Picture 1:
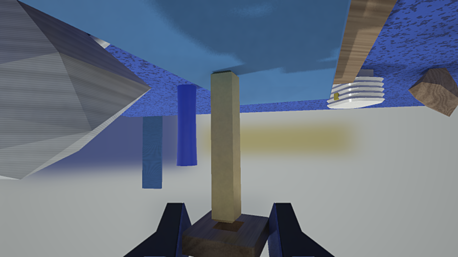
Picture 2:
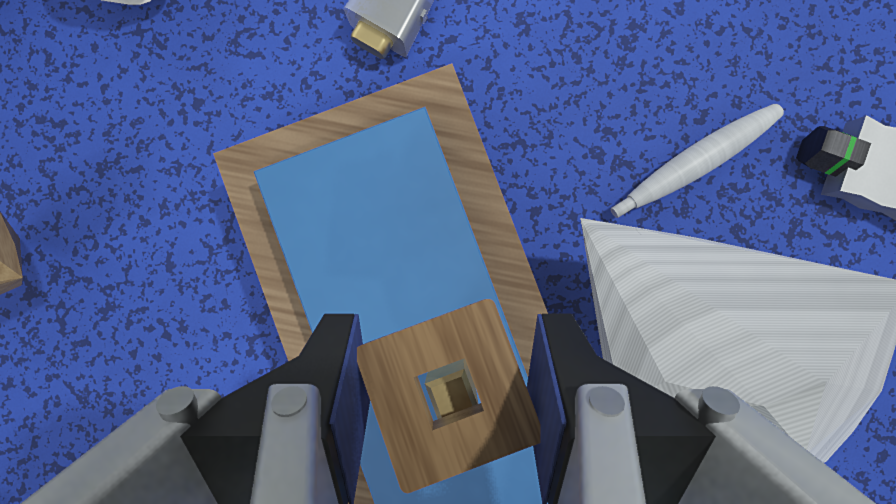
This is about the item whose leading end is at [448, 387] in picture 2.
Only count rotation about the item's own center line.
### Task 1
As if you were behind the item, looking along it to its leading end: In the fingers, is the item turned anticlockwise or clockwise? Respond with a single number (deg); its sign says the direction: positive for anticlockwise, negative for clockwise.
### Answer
20

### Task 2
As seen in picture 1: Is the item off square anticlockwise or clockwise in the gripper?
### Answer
clockwise

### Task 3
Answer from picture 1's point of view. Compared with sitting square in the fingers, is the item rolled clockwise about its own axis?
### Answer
yes
